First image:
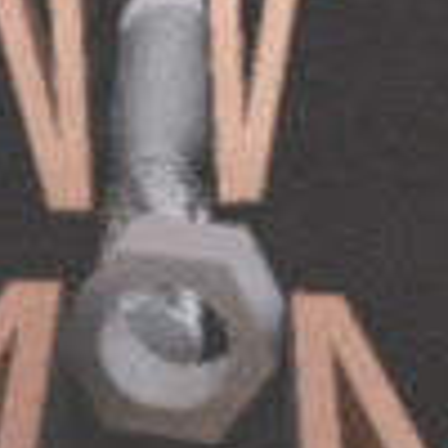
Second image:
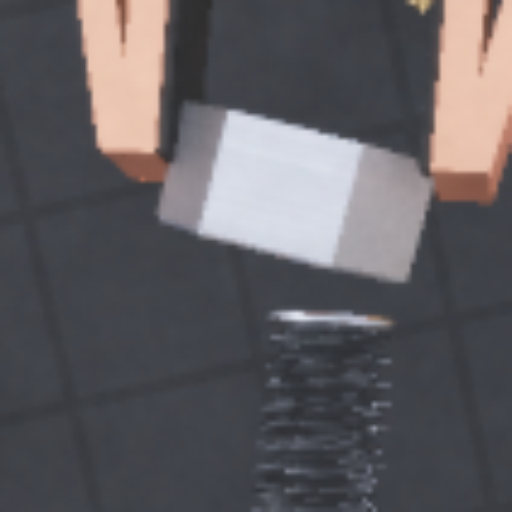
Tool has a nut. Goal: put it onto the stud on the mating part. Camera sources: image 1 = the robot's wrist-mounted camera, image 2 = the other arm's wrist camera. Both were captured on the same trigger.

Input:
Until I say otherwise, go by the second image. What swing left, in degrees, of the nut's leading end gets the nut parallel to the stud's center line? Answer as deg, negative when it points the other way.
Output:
-10

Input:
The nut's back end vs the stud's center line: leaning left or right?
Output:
right

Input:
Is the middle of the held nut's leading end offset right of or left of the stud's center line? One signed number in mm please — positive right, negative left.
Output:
-4.0

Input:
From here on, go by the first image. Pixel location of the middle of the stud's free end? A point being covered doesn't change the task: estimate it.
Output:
(146, 352)

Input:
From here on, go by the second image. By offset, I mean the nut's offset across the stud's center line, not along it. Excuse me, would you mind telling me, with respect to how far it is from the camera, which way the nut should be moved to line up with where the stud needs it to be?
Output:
Farther from the camera

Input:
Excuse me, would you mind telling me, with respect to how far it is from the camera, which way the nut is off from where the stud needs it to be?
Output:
Too near the camera

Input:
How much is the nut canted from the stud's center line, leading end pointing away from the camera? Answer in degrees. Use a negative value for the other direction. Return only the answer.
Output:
4

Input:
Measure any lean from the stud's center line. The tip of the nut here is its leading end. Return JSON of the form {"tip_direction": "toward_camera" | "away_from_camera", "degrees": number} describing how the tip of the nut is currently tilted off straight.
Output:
{"tip_direction": "away_from_camera", "degrees": 4}

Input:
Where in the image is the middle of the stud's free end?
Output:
(331, 313)

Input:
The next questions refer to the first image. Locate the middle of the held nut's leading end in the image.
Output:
(185, 307)

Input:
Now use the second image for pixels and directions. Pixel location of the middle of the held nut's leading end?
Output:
(280, 251)

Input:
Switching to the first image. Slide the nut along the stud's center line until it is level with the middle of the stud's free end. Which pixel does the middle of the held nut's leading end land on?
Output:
(186, 286)

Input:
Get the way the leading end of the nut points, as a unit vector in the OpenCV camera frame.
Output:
[0.22, -0.36, 0.90]

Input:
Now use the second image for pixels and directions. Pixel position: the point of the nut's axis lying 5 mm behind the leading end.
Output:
(297, 182)

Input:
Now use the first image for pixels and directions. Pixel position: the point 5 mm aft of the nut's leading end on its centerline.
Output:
(174, 330)

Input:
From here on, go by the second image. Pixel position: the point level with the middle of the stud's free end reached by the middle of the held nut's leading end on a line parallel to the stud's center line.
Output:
(275, 308)

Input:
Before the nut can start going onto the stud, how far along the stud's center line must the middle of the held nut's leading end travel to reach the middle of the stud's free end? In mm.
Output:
4.0 mm
